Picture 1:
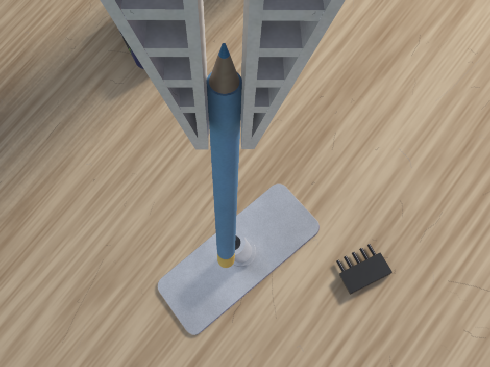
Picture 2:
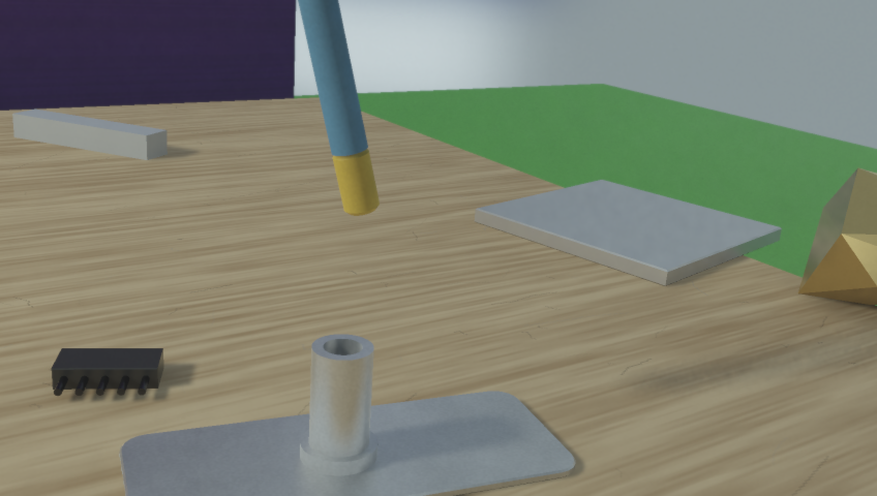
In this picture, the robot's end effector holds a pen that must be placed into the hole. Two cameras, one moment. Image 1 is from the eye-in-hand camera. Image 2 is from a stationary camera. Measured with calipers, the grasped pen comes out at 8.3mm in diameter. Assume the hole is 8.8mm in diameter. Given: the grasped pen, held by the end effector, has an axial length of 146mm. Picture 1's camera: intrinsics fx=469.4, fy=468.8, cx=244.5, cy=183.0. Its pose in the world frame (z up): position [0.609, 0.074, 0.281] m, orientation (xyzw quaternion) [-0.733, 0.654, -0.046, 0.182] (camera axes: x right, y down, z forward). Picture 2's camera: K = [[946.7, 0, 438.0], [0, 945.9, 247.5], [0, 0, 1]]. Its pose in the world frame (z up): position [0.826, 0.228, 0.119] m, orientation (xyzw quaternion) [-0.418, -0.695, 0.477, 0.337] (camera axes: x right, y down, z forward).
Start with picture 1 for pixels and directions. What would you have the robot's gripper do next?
Tilt the pen's top 12° left and 8° toward the bottom of the picture, pivoting on its bottom. Move the pen 2.2 mm left and 14.7 mm toward the top of the picture. Then push it straight in.
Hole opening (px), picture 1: (232, 242)
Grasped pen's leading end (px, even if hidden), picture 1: (226, 260)
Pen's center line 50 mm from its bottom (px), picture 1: (225, 220)
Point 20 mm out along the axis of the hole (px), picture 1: (225, 234)
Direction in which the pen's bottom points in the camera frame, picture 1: [-0.03, 0.46, 0.89]
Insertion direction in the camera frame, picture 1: [0.17, 0.33, 0.93]
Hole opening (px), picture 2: (342, 346)
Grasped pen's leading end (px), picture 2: (362, 210)
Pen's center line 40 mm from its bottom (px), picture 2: (326, 37)
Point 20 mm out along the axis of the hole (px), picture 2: (346, 262)
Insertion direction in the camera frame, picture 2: [-0.07, 0.95, 0.32]
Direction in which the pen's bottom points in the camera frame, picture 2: [0.17, 0.91, 0.38]
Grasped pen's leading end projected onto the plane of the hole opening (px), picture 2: (357, 321)
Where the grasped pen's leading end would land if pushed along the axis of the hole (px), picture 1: (236, 269)

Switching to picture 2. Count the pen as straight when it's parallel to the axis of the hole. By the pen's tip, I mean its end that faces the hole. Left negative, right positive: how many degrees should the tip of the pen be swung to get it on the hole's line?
-14°

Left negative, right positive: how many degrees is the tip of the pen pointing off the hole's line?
14°

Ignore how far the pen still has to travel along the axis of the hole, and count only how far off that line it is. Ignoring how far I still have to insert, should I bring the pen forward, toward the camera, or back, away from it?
I should bring it forward.

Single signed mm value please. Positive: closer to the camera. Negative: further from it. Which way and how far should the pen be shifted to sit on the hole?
14.5
